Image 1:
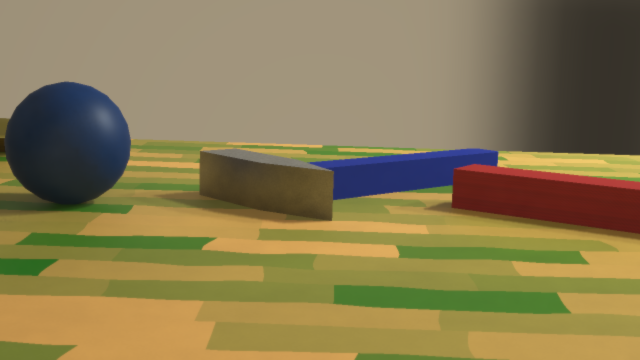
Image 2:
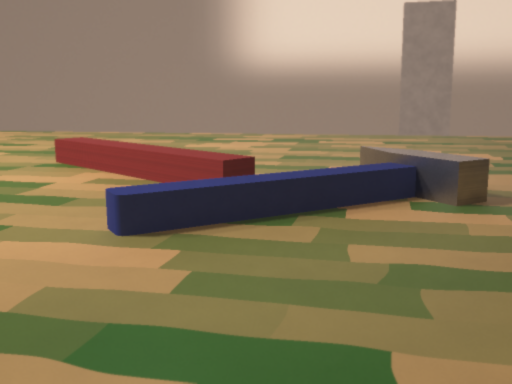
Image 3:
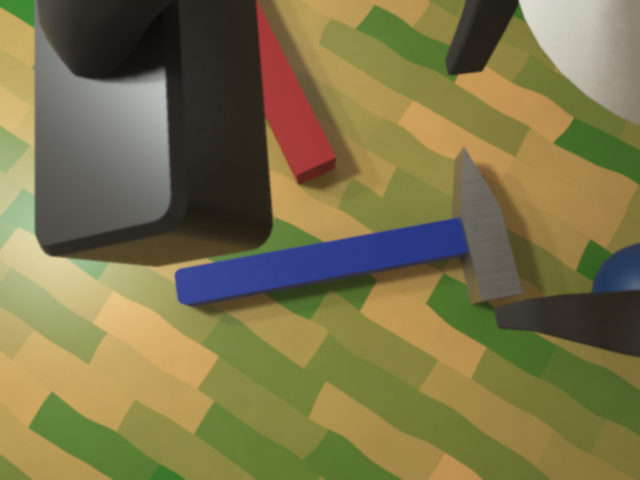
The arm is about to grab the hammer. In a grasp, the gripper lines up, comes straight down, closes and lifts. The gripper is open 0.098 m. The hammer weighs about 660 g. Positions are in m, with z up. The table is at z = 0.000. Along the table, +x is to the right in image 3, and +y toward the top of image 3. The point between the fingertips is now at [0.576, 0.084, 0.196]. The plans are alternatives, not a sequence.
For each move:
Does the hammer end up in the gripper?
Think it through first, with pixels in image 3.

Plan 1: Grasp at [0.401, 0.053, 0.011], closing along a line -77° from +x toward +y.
Open fingertips: [163, 238] and [186, 368]
Their height above the table: 0.011 m
Way in: clear.
The fingers overlap it by 0.011 m from their tips.
They meet a corner or a slope.
That's too steep for friction to hold.
Answer: No

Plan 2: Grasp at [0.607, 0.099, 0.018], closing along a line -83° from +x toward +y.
Open fingertips: [443, 175] and [467, 304]
Their height above the table: 0.018 m
Way in: clear.
The fingers overlap it by 0.011 m from their tips.
Width at the pads: 0.027 m
Once gripped, the pads press on it head-on.
Weight: about 660 g
Center of mass: [463, 241], 0.003 m horizontally from the middle of where it's gripped
The pads can hold that.
Answer: Yes

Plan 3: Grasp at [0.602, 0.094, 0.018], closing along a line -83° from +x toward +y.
Open fingertips: [438, 181] and [461, 311]
Their height above the table: 0.018 m
Way in: clear.
The fingers overlap it by 0.004 m from their tips.
Width at the pads: 0.027 m
Once gripped, the pads press on it head-on.
Weight: about 660 g
Center of mass: [463, 241], 0.012 m horizontally from the middle of where it's gripped
The pads can hold that.
Answer: Yes
